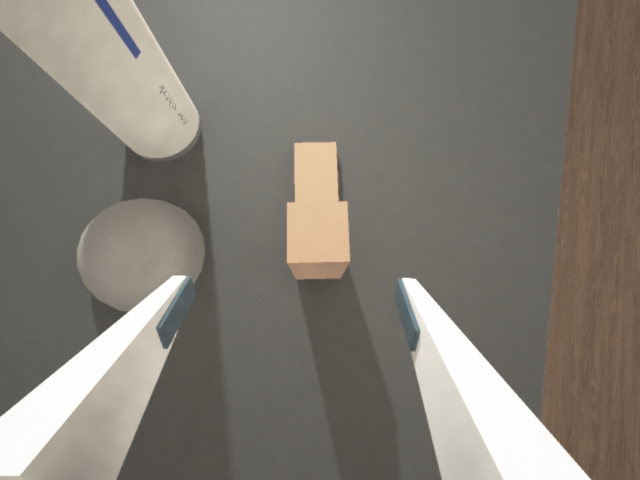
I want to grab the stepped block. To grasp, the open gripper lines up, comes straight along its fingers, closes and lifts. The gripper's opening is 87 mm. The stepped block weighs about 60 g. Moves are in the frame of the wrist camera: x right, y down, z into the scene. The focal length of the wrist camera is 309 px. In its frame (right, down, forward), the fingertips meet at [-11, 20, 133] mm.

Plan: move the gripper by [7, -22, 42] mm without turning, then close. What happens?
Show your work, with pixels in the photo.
Open fingertips: [235, 235] and [389, 237]
Their height above the table: 28 mm
Way in: clear.
The fingers overlap it by 35 mm from their tips.
Width at the pads: 27 mm
Once gripped, the pads press on it head-on.
Weight: about 60 g
Center of mass: [317, 229]
The pads can hold that.
Answer: It's held firmly, and lifts cleanly.

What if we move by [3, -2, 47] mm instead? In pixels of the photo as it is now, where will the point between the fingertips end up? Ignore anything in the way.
[307, 270]

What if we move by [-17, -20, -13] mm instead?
[249, 241]

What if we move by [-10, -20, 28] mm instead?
[279, 240]

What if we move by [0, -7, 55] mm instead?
[302, 261]

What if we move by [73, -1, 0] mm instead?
[464, 283]

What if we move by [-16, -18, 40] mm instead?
[271, 243]

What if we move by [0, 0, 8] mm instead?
[296, 284]

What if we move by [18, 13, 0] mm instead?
[336, 316]
